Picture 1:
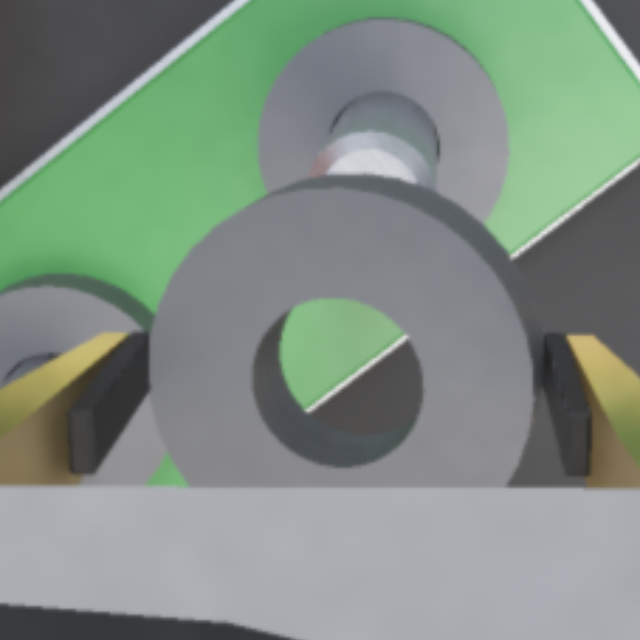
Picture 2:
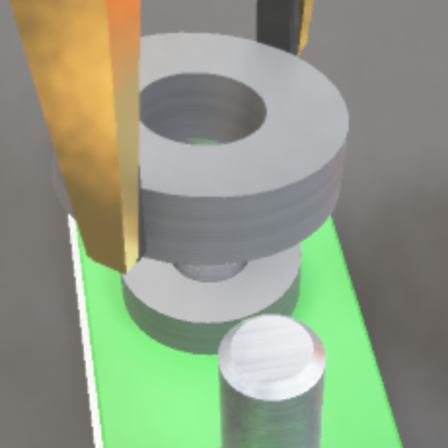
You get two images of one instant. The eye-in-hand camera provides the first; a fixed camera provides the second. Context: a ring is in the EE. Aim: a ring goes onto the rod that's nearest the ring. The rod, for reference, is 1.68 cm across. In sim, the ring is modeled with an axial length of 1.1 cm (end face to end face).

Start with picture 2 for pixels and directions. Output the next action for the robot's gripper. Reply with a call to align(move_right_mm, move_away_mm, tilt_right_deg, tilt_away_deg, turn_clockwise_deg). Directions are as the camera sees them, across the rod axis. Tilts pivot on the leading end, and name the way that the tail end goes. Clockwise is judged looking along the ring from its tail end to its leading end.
align(10.6, -5.5, -4, -8, 0)
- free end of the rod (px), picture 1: (369, 200)
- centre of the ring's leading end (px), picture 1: (360, 356)
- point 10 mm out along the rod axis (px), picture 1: (366, 213)
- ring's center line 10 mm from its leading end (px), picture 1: (339, 381)
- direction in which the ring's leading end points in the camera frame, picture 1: [0.16, -0.24, 0.96]
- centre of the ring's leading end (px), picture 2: (196, 174)
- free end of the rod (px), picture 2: (271, 348)
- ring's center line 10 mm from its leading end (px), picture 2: (200, 114)
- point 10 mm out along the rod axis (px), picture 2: (272, 306)
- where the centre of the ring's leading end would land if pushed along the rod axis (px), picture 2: (203, 321)
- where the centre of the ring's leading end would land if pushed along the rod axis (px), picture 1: (372, 293)
